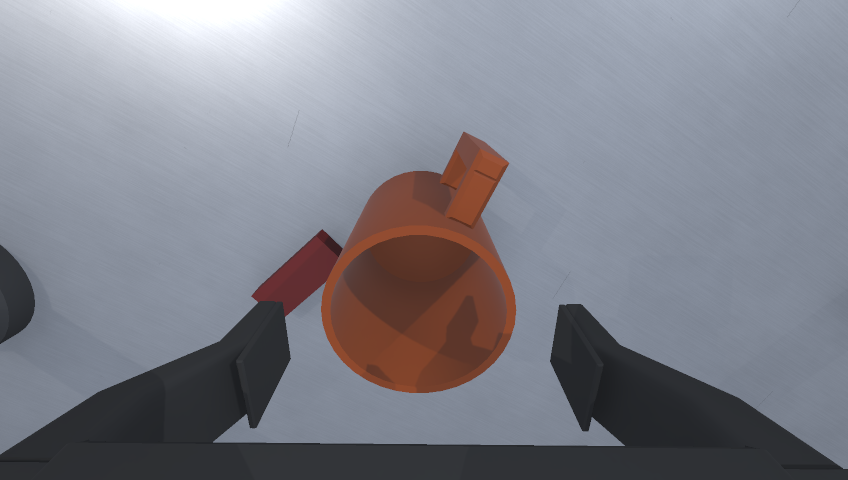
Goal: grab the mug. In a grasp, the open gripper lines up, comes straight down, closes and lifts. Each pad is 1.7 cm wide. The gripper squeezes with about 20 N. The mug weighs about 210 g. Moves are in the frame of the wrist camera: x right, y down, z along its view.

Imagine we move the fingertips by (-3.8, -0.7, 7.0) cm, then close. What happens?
It's held firmly, and lifts cleanly.

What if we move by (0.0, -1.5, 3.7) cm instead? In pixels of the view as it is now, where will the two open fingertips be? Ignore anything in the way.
(325, 262) and (518, 264)

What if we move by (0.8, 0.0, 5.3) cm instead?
(355, 298) and (528, 300)

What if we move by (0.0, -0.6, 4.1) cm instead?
(327, 286) and (515, 288)

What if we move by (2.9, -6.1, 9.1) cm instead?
(412, 163) and (550, 165)
